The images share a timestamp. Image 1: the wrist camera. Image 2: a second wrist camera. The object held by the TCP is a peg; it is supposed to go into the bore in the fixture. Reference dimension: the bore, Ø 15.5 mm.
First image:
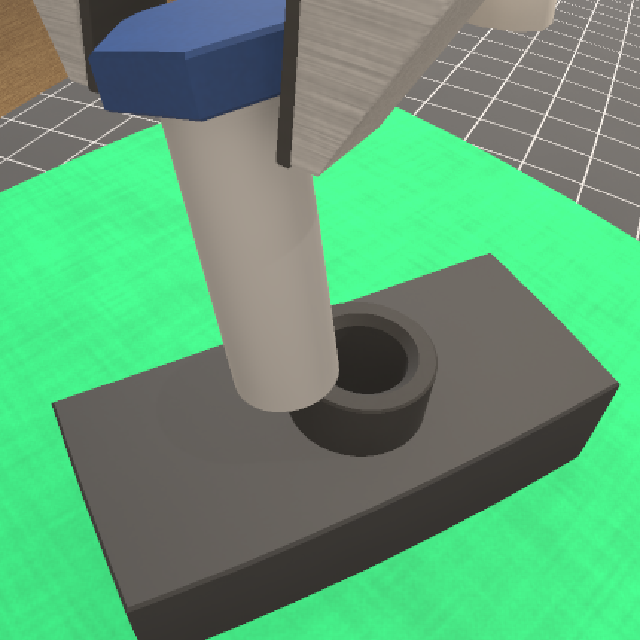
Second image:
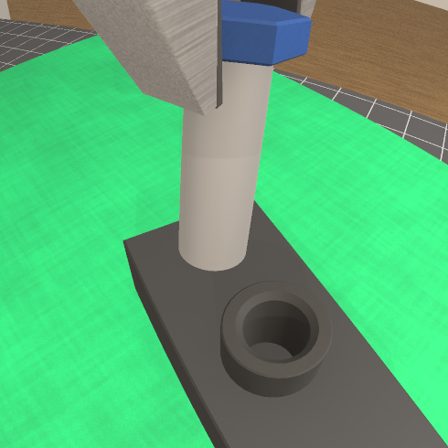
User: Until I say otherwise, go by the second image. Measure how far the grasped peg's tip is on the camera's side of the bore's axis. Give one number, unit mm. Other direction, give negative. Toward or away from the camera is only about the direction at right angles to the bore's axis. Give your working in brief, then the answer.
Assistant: The second image: bottom at (211, 254), bore at (277, 325)
The first image: bottom at (288, 382), bore at (364, 352)
Let g be the gap along the axis, d the offset away from the second image's camera, and s the offset to the right in the second image
s ≈ -15.9 mm
In the second image it looks 12.0 mm out along the axis: 0.5 g + 0.85 d + 0.14 s = 12.0
In the first image it looks -5.9 mm out along the axis: 0.69 g - 0.06 d + 0.72 s = -5.9
Solving: g = 9.0 mm, d = 11.4 mm
So: -11.4

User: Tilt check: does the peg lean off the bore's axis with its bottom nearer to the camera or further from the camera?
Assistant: Nearer

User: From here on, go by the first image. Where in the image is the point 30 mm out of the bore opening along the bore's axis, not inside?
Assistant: (385, 202)

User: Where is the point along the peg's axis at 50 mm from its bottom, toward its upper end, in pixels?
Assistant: (212, 33)

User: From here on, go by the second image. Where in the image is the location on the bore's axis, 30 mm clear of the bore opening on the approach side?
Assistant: (297, 235)

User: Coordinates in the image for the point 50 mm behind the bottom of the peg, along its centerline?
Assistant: (233, 20)

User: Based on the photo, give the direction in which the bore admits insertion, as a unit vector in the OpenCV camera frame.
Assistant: [-0.02, 0.70, 0.71]

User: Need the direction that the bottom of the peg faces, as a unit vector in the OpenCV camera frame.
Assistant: [-0.09, 0.81, 0.58]

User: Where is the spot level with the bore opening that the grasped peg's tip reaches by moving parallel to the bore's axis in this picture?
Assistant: (212, 278)

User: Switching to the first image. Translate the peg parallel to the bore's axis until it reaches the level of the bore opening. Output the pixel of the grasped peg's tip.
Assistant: (286, 421)
